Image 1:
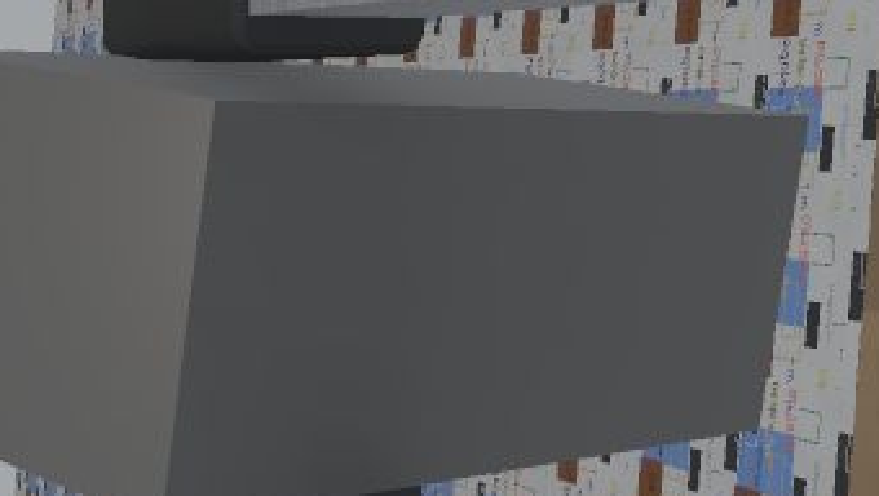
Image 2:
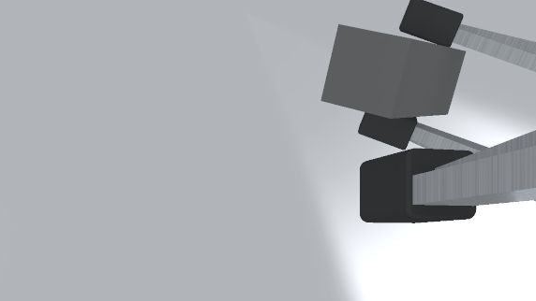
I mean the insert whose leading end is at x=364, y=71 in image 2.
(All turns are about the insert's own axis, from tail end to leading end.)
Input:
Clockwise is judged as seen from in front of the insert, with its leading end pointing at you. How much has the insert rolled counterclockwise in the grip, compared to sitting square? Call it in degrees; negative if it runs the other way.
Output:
+8.6
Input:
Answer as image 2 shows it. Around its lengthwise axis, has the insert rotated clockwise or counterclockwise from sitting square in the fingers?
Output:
Counterclockwise
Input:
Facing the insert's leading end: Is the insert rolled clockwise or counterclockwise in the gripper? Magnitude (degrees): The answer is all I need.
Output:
8.6° counterclockwise
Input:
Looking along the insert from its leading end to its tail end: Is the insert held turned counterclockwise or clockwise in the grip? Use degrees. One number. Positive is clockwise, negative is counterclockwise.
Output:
-8.6
